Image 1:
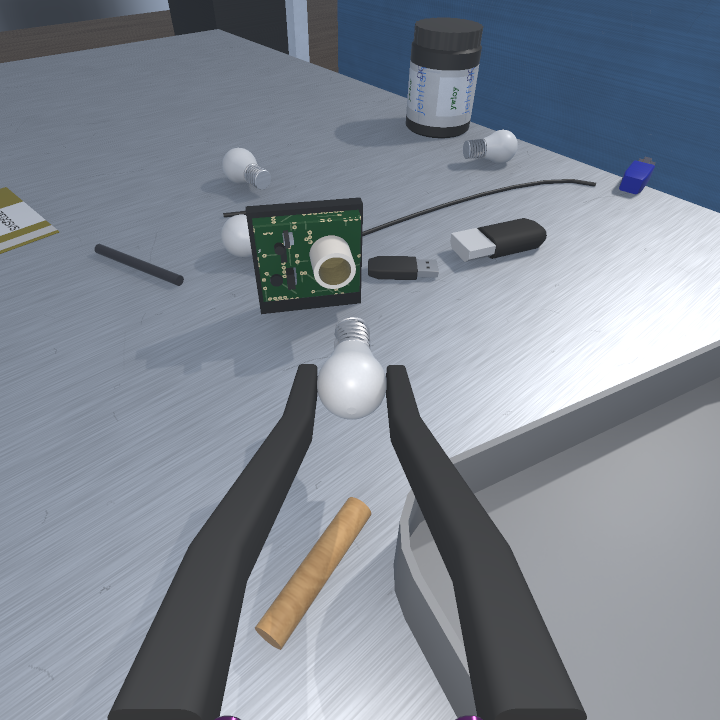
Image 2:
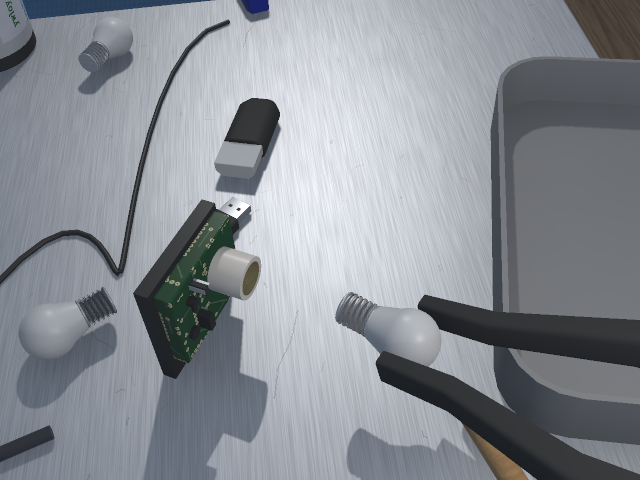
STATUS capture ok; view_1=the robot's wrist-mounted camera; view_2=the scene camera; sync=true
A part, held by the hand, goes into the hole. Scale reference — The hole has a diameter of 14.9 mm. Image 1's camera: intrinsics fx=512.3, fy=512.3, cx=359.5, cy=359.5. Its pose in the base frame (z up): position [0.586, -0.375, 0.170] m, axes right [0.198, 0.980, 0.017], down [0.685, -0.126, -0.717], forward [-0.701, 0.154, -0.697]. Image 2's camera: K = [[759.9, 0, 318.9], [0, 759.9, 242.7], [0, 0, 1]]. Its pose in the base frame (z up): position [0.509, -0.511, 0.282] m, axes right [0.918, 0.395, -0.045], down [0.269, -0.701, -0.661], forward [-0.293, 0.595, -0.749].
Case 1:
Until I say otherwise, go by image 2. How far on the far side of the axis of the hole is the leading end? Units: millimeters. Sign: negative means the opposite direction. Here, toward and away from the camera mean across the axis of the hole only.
-0.6
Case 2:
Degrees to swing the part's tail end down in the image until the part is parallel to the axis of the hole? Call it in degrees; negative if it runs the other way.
-9
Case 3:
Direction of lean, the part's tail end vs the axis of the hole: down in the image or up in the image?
down
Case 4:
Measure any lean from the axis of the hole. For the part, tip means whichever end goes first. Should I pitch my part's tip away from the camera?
No.
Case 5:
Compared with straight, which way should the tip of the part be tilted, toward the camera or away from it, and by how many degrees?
Toward the camera, 6°
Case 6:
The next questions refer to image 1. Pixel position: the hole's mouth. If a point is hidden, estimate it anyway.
[335, 271]
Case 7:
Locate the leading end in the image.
[352, 329]
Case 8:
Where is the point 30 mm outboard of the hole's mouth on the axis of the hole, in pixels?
[346, 312]
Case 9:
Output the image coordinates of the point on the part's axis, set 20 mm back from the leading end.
[352, 365]
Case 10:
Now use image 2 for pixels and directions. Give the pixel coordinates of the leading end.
[344, 306]
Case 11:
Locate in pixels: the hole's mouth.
[250, 278]
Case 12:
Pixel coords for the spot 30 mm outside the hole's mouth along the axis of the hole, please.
[317, 299]
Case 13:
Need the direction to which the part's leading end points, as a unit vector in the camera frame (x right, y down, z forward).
[-0.82, -0.40, 0.40]
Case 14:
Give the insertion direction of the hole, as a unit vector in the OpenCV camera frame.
[-0.92, -0.27, 0.29]
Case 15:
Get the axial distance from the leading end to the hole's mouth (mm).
41.6
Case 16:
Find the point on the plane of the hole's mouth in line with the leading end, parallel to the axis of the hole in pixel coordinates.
[250, 277]
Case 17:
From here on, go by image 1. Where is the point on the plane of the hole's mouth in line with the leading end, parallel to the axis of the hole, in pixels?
[335, 270]
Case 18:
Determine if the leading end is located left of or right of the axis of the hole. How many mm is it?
0.2 mm right
